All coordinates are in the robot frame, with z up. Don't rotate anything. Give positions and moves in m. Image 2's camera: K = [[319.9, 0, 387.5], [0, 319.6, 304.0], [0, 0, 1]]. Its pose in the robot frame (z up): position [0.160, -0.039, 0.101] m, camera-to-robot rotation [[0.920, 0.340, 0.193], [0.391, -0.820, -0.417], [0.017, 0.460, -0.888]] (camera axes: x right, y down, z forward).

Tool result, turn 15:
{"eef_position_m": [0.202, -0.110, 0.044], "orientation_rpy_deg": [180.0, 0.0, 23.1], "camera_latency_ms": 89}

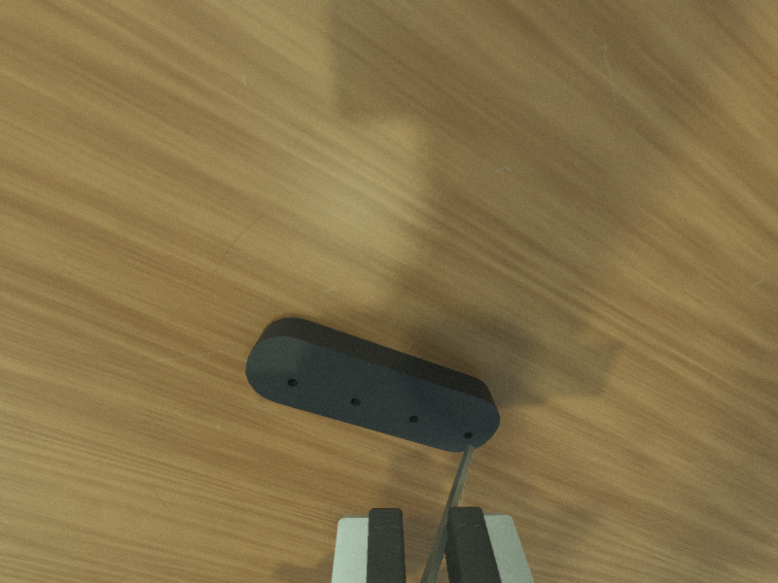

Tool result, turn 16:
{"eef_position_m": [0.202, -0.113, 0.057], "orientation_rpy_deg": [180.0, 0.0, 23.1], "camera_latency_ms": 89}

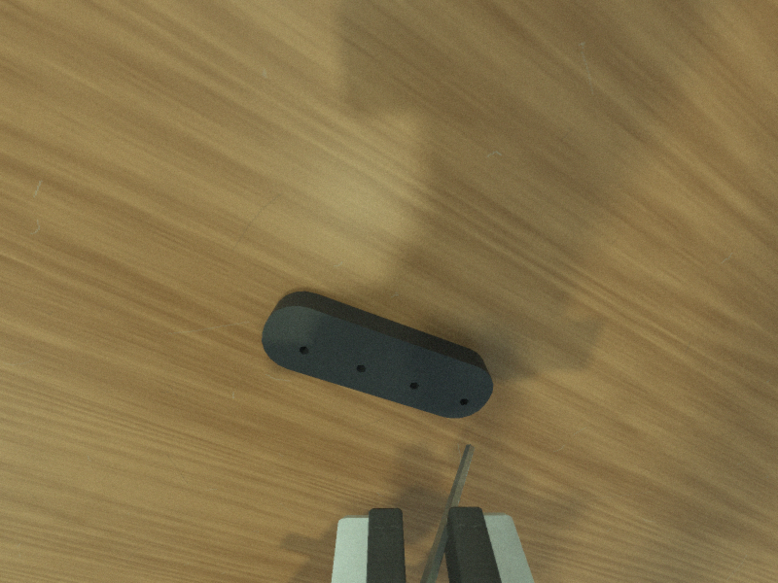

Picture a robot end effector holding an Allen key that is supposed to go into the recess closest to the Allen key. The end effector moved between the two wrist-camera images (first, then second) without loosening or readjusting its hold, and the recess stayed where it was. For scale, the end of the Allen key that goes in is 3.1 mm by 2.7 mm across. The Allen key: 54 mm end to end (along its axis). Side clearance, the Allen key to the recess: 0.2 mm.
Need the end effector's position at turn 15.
[0.202, -0.110, 0.044]
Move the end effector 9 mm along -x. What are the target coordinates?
[0.193, -0.113, 0.057]
